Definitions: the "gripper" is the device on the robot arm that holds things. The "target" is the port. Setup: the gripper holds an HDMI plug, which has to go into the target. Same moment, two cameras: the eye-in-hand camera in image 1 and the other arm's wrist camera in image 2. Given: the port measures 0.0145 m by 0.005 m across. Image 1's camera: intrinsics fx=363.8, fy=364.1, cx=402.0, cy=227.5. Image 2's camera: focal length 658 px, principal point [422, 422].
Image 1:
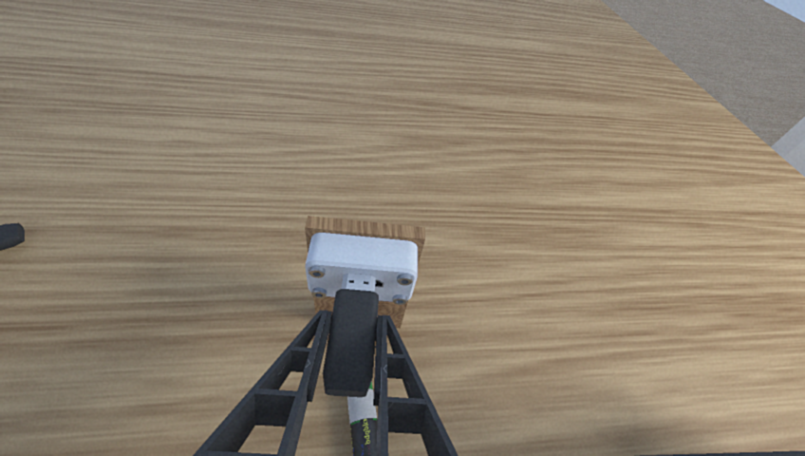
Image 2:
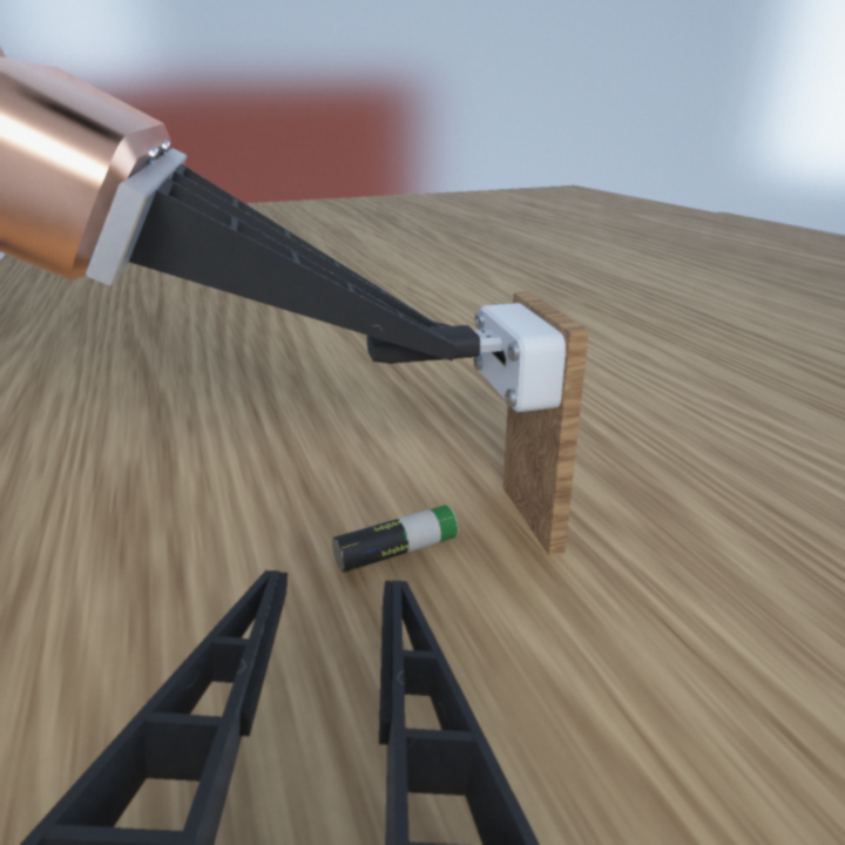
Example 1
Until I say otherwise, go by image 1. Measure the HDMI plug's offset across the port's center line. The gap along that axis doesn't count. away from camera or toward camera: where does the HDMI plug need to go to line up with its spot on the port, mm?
away from camera, 4.6 mm
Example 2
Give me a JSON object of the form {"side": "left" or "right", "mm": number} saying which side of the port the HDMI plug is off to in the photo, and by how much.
{"side": "left", "mm": 3.2}
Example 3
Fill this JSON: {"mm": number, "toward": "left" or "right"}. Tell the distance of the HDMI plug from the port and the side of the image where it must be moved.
{"mm": 3.2, "toward": "right"}
